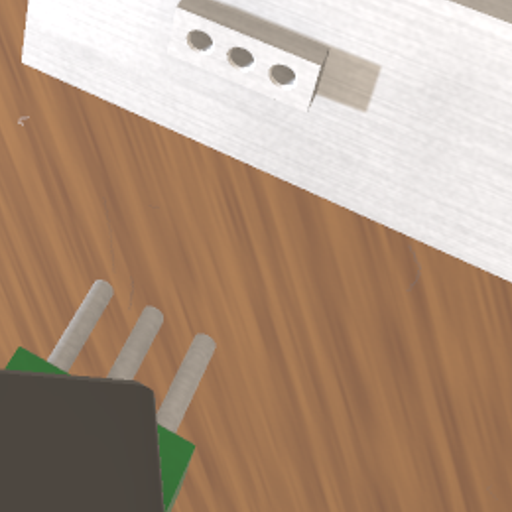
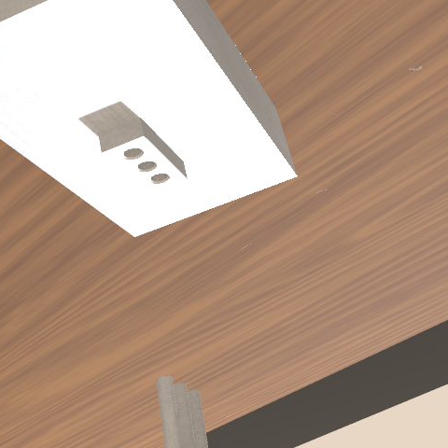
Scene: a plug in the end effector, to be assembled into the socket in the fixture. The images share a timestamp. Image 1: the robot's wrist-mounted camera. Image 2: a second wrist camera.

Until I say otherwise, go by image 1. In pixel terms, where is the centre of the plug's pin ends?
[153, 314]
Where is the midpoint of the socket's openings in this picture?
[241, 59]
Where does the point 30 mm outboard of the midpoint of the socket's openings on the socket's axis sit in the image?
[135, 243]
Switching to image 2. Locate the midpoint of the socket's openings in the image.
[146, 166]
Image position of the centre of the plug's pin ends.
[178, 385]
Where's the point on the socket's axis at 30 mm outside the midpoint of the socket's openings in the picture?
[182, 347]
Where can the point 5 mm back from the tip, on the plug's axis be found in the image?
[184, 424]
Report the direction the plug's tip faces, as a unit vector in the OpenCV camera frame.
[-0.16, -0.83, 0.53]
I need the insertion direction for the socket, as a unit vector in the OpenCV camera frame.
[-0.21, -0.82, 0.54]
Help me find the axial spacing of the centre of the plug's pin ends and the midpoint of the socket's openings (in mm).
36 mm
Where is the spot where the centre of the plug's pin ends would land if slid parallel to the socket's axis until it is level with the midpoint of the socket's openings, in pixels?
[135, 154]
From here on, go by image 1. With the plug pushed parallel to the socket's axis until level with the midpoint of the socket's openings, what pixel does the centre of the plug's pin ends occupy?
[279, 76]
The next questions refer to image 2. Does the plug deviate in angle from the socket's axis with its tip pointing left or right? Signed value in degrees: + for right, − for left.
+2
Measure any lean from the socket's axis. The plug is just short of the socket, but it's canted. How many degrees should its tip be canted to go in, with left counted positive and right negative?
+2°
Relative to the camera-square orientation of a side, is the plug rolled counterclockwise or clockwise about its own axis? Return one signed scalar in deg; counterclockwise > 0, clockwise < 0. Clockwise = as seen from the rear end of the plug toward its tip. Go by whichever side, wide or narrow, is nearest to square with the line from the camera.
+20
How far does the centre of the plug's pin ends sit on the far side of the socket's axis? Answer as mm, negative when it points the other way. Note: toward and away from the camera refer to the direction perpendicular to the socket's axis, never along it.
-4
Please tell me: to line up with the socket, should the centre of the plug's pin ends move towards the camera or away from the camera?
away
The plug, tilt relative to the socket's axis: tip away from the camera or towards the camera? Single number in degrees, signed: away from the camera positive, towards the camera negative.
-1
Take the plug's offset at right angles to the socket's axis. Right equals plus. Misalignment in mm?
-1 mm
